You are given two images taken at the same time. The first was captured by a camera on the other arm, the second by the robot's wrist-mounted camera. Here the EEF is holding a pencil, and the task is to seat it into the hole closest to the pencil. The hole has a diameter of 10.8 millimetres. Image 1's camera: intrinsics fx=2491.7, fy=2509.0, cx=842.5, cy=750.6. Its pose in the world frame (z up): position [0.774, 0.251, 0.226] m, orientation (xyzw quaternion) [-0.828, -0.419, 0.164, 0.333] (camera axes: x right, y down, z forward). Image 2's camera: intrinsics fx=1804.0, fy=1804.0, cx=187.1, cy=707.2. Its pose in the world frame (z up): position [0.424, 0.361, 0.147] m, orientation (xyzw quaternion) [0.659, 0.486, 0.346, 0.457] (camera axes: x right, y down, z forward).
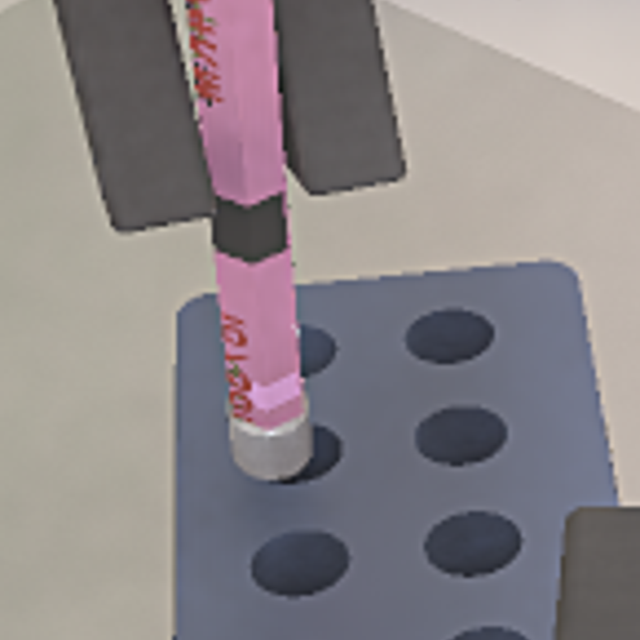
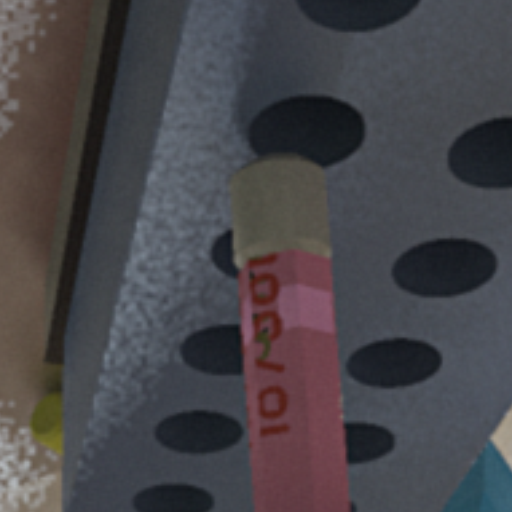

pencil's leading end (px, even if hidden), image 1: x=272, y=454
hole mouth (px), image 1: x=295, y=453
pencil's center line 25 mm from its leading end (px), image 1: x=257, y=301
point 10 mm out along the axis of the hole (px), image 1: x=282, y=383
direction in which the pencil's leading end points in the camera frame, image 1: [-0.13, 0.54, 0.83]
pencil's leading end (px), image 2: x=276, y=169
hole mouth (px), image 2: x=306, y=133
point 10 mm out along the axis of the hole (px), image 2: x=310, y=226
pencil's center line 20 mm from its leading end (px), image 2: x=292, y=379
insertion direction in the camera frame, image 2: [-0.01, -0.94, 0.34]
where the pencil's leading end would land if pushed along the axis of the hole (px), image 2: x=275, y=149
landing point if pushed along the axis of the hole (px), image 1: x=275, y=469
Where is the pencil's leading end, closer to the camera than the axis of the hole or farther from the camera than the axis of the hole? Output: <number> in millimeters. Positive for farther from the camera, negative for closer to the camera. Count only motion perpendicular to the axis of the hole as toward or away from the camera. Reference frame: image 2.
2.0
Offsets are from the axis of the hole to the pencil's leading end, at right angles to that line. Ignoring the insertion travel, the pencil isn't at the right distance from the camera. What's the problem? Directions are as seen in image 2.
It's too far from the camera.
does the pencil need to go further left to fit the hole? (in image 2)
no
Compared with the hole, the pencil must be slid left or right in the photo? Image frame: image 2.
Right
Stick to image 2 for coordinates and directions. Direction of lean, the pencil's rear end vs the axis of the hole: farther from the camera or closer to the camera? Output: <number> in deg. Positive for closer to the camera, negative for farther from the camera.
-12
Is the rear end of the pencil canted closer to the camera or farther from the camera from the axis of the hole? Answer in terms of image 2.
farther
